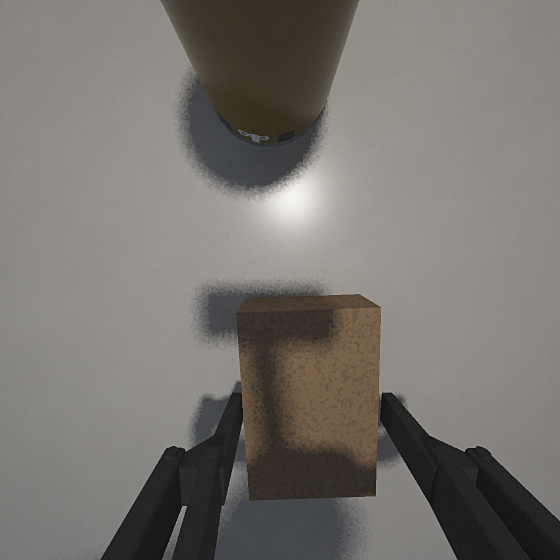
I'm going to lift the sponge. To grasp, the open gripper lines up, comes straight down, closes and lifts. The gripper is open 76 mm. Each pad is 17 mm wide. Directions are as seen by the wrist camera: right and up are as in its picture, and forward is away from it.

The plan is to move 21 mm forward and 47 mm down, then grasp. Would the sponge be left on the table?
No.

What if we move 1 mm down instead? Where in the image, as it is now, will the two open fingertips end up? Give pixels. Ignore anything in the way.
(242, 408) and (380, 408)

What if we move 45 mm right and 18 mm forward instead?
(319, 390) and (440, 390)

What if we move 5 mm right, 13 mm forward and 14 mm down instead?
(254, 418) and (379, 418)
